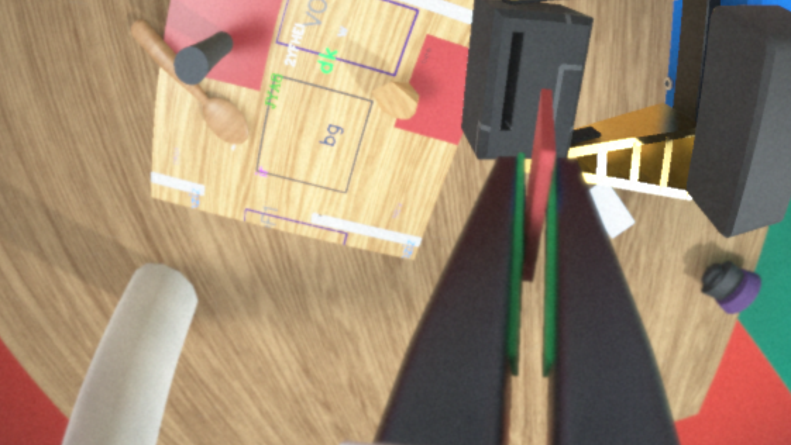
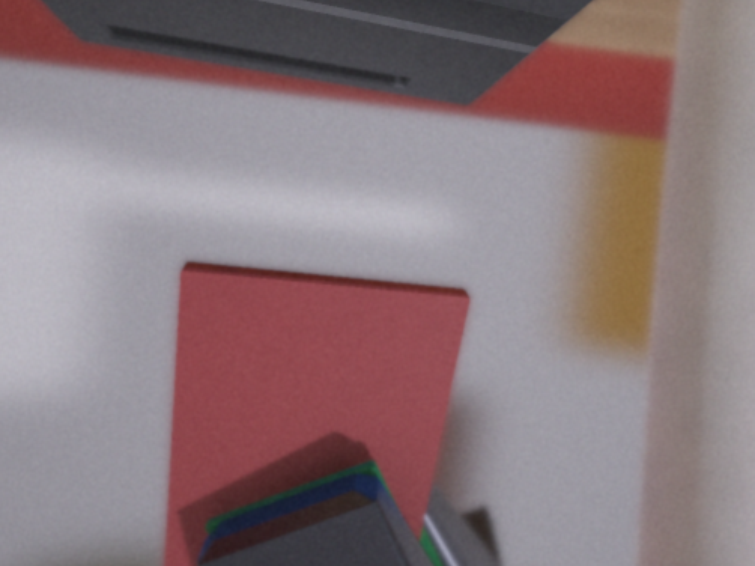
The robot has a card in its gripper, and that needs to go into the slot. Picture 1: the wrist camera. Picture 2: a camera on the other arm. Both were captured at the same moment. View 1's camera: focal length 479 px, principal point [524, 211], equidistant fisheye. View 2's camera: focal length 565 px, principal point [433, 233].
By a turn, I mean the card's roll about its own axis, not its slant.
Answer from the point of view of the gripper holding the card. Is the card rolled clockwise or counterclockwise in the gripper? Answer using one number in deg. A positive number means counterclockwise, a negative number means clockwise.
-6

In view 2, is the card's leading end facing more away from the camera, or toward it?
Toward
